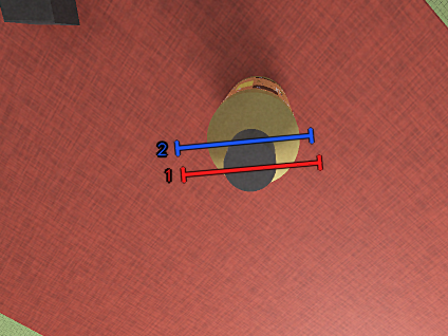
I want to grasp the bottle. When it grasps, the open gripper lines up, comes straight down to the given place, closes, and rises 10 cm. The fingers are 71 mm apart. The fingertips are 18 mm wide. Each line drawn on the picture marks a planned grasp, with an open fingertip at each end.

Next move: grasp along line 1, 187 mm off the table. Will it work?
No
